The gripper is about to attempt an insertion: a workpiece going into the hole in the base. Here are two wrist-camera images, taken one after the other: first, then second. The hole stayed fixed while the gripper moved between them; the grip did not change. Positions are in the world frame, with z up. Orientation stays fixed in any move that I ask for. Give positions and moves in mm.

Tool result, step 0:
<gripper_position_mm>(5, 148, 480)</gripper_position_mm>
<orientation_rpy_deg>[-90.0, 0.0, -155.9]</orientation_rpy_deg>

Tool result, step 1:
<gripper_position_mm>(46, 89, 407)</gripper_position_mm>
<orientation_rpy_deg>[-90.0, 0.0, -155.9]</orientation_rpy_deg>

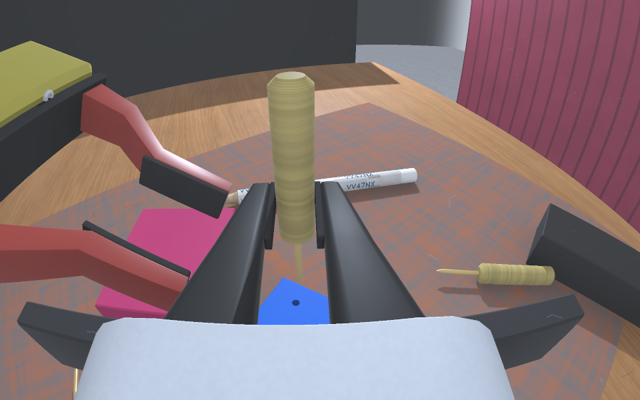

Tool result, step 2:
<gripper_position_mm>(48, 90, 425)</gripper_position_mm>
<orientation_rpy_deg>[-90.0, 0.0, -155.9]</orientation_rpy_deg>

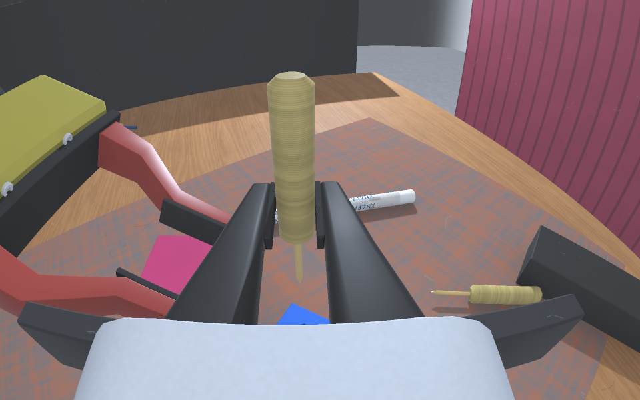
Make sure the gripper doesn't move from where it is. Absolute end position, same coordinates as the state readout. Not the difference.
(48, 90, 425)
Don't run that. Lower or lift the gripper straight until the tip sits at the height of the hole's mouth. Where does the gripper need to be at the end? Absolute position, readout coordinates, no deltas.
(48, 90, 398)
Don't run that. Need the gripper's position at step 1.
(46, 89, 407)
